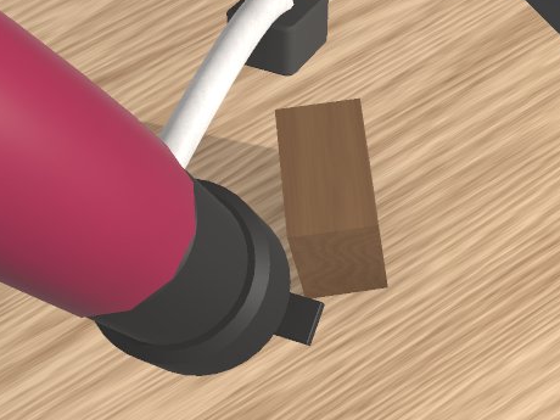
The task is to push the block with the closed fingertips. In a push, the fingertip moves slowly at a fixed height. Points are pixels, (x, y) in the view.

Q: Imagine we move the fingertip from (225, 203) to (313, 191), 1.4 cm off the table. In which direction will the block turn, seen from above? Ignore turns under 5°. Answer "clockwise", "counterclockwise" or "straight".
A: clockwise
